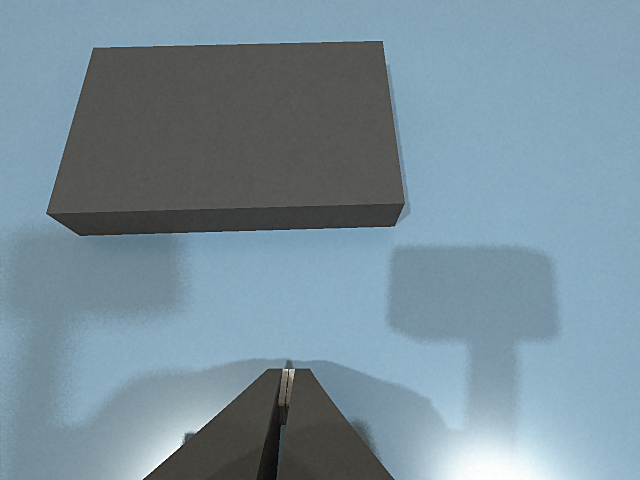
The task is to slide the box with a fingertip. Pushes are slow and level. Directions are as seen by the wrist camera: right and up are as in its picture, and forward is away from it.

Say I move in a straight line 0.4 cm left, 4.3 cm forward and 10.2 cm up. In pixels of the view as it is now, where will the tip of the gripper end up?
(287, 110)

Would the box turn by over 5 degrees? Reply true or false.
true
